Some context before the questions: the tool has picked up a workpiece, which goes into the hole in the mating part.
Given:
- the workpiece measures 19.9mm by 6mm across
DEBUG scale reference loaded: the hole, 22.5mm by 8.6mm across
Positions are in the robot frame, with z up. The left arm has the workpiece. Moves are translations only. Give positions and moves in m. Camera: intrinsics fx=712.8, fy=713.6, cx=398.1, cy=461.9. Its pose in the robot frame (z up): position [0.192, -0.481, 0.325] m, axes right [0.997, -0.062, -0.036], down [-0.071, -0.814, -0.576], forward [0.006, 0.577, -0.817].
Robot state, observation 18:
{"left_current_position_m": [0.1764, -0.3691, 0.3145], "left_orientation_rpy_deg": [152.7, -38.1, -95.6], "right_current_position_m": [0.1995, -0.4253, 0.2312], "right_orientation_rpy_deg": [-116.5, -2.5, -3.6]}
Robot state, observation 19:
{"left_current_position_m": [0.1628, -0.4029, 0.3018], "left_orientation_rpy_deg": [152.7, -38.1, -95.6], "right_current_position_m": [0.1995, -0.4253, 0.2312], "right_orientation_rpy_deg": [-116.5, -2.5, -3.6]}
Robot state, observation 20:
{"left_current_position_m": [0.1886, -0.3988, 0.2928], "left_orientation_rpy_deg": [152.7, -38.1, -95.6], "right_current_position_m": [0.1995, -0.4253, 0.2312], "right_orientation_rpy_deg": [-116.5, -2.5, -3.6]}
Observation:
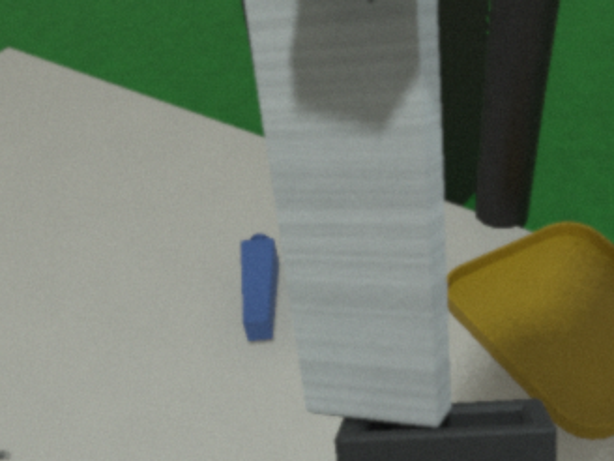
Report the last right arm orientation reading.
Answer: [-116.5, -2.5, -3.6]
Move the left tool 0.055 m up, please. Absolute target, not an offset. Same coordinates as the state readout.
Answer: [0.1886, -0.3988, 0.3478]
